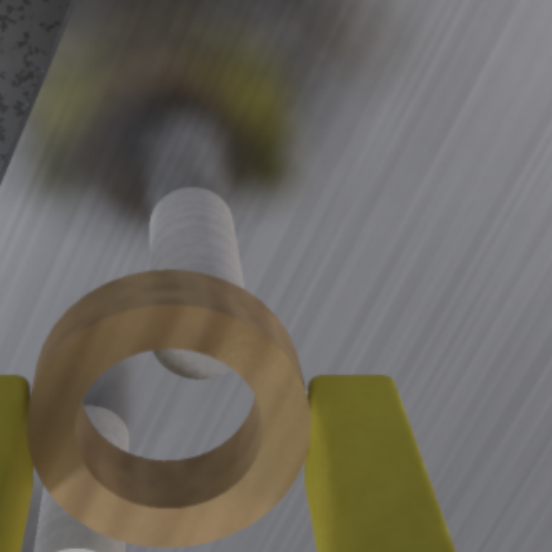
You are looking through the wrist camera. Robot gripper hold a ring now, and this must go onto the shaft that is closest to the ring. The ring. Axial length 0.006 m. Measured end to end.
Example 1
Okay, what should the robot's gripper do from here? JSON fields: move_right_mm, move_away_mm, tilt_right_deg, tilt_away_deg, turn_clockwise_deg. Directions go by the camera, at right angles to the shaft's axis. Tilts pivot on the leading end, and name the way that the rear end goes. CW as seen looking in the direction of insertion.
{"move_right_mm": 3.2, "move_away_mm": -2.5, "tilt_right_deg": 0, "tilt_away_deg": 0, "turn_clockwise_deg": 0}
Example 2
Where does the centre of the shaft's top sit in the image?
[200, 335]
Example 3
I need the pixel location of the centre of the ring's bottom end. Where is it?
[168, 386]
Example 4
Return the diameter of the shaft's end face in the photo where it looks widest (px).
102 px
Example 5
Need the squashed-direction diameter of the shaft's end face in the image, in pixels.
89 px
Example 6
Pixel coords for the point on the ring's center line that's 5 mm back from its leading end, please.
[169, 426]
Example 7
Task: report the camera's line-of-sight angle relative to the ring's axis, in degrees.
37.7°
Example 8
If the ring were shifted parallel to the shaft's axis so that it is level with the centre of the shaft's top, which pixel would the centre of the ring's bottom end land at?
[167, 360]
